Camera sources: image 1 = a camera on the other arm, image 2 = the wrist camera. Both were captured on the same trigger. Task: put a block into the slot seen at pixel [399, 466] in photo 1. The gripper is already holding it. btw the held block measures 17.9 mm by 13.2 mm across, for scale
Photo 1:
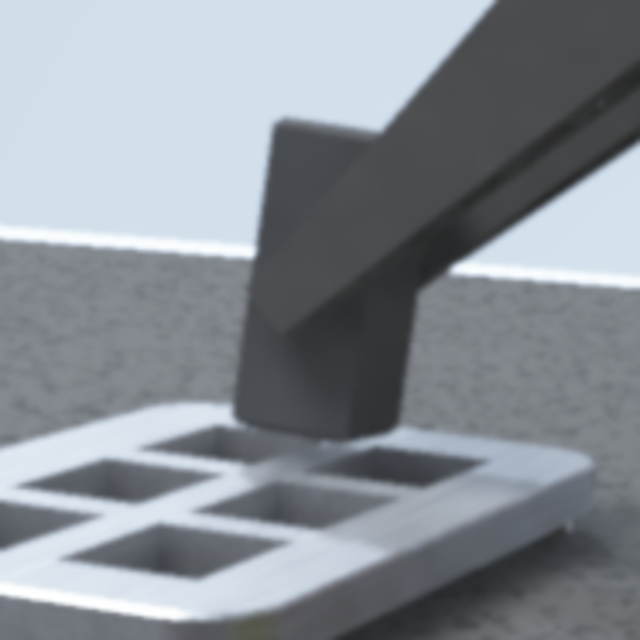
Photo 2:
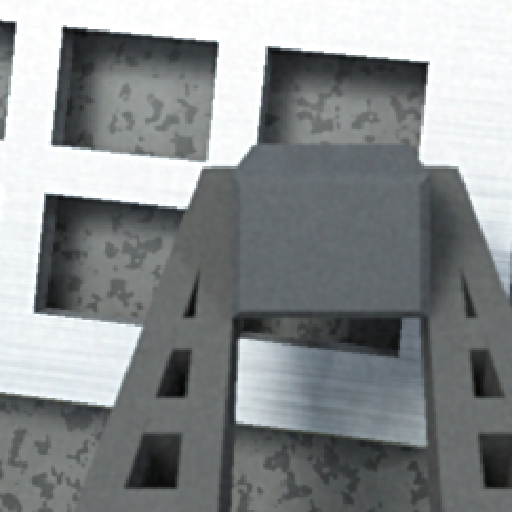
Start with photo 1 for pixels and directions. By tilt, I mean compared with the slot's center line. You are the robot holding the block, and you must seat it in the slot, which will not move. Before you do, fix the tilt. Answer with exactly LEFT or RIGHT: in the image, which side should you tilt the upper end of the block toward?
LEFT

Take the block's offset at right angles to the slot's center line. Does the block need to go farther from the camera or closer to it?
Closer to the camera, by 4.3 mm.

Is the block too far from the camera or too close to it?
Too far from the camera, by 4.3 mm.

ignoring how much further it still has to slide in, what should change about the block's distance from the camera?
make it closer

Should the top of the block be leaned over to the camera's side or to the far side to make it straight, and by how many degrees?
To the camera's side, 4 degrees.

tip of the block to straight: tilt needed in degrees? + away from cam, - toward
+4°

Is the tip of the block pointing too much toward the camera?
Yes

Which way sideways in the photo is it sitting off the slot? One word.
left
